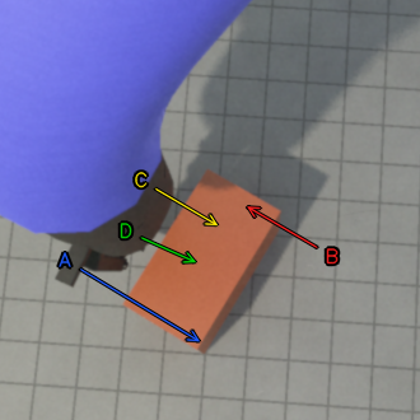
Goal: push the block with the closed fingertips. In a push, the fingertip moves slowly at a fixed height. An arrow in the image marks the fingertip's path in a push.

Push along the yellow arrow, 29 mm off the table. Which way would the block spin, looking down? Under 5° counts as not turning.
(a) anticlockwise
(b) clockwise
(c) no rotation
b
